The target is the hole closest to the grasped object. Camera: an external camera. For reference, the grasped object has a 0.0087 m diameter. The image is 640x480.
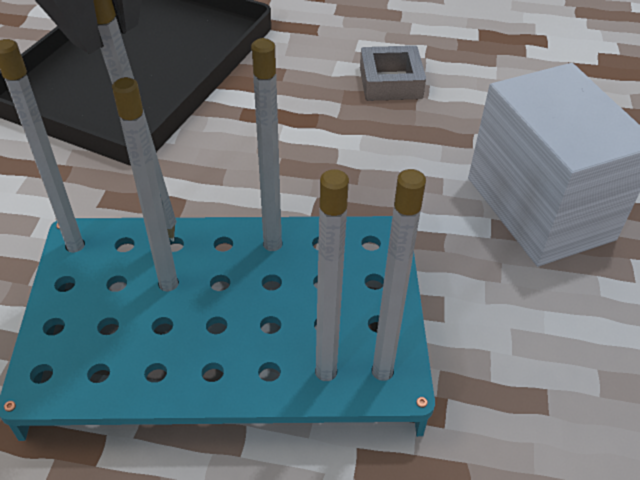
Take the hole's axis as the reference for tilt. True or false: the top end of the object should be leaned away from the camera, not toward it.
True
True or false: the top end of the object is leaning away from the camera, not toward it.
False
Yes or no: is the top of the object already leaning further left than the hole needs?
yes
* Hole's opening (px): (174, 244)
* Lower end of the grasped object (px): (173, 240)
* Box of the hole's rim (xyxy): [164, 236, 183, 251]
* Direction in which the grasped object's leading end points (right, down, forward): [0.05, 0.63, 0.78]
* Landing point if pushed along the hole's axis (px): (173, 243)
